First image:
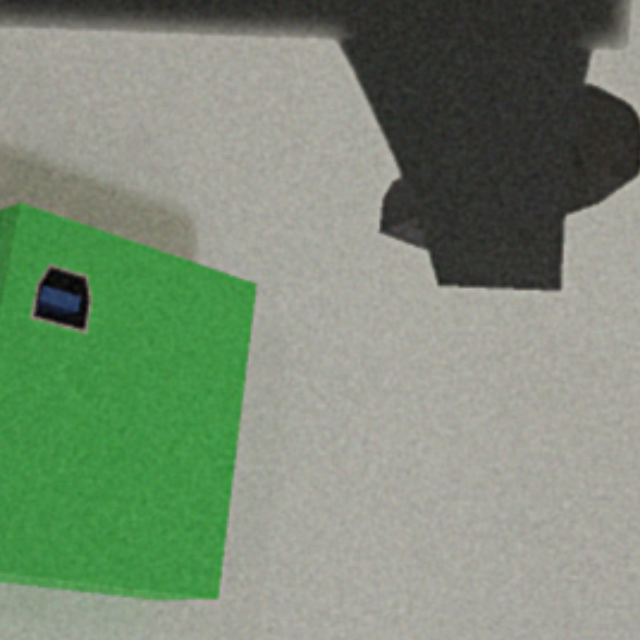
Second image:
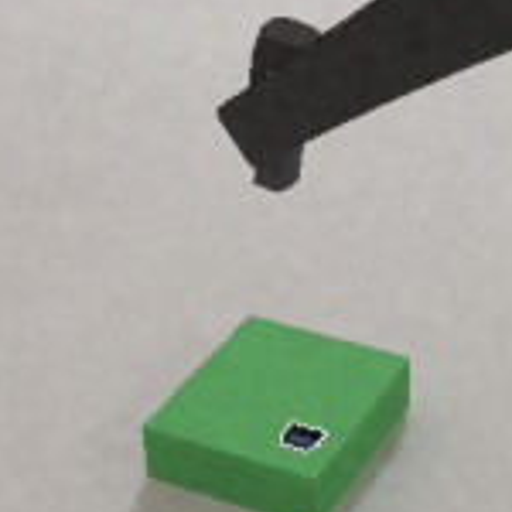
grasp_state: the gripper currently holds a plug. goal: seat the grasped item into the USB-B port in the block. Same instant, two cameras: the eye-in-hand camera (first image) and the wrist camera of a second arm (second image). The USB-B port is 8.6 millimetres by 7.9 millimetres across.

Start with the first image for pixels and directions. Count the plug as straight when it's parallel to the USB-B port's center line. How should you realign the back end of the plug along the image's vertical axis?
Tilt it down
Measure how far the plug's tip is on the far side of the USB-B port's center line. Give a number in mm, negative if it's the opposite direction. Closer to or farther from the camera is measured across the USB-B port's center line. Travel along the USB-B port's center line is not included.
4
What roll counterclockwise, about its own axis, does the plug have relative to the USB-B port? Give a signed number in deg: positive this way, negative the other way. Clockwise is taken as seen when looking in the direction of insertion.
-2
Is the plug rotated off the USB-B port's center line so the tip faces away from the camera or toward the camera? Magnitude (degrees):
Away, 7 degrees
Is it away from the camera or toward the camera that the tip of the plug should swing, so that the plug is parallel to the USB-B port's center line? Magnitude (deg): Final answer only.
Toward, 7 degrees
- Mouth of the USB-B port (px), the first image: (63, 297)
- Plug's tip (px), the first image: (406, 215)
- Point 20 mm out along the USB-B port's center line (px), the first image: (146, 276)
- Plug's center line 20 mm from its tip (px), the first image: (517, 169)
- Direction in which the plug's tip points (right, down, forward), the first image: [-0.68, 0.26, 0.69]
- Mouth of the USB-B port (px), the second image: (301, 437)
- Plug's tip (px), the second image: (273, 181)
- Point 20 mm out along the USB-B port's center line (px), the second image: (299, 365)
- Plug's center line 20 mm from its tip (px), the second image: (283, 96)
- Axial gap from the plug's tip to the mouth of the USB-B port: 66 mm
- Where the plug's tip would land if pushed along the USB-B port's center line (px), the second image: (282, 435)
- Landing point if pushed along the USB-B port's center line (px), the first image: (89, 296)
